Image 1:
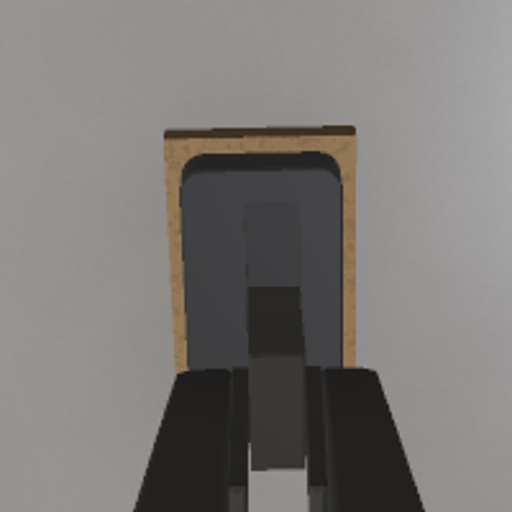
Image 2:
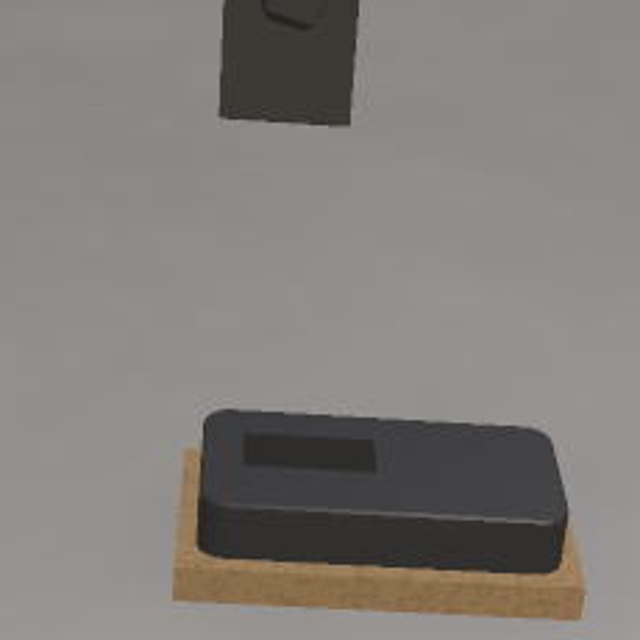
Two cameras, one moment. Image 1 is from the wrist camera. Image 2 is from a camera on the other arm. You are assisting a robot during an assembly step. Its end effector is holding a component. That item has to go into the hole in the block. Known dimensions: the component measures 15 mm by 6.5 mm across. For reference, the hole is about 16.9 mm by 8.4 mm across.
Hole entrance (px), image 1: (273,254)
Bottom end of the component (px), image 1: (273,340)
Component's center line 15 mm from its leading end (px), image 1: (276,392)
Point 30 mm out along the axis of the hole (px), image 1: (276,335)
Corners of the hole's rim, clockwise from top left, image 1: (244,203), (299,201), (301,304), (247,306)
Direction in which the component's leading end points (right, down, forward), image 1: [-0.02, -0.45, 0.89]
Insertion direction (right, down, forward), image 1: [-0.01, -0.46, 0.89]
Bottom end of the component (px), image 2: (284,114)
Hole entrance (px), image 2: (309,452)
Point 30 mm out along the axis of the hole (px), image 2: (327,236)
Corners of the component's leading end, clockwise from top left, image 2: (220,100), (348,109), (349,128), (218,119)
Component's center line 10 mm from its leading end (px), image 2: (289,29)
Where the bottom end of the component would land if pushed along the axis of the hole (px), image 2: (261,451)
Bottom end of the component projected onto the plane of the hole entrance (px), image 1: (269,216)
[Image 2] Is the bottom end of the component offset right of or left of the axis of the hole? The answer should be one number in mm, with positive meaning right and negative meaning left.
-6.1
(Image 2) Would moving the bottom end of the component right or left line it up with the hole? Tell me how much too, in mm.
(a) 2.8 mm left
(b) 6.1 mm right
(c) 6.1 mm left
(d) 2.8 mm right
b
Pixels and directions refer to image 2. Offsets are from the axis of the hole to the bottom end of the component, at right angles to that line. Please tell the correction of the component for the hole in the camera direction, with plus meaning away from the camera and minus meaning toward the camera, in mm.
+0.7 mm
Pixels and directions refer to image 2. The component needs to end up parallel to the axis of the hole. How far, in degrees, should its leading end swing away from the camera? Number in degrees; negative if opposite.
0.6
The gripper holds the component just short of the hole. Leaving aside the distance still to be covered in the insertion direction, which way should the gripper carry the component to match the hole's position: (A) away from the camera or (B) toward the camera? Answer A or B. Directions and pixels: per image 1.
A
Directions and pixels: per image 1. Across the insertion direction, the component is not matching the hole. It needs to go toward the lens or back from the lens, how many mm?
Back from the lens, 6.1 mm.
